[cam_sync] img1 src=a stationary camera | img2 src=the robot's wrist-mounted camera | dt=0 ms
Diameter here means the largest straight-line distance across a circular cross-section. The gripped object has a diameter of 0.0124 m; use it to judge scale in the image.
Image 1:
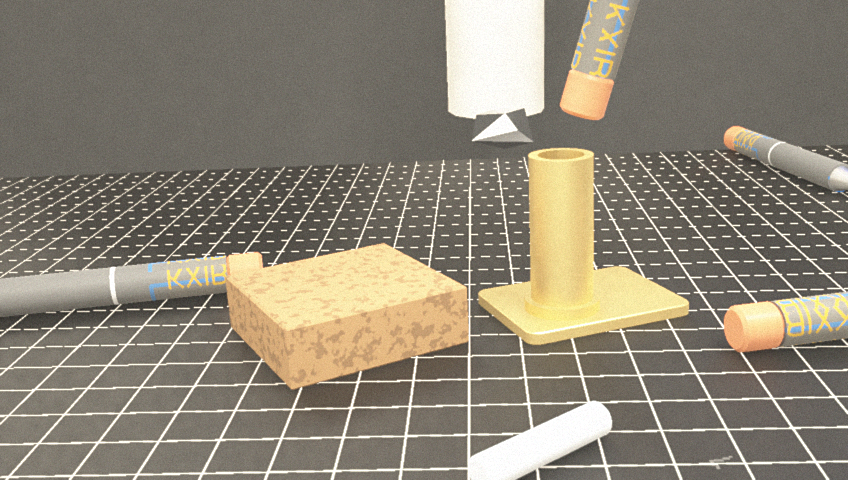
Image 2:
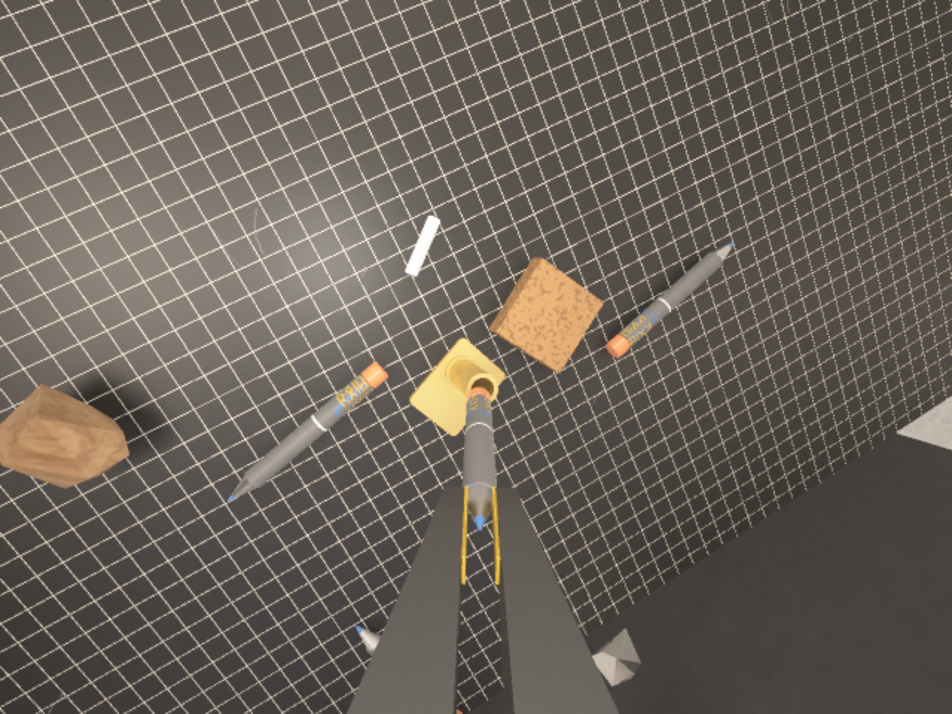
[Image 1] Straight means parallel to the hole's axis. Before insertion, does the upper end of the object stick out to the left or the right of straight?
right
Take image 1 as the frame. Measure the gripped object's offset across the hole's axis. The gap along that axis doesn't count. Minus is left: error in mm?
5.5 mm
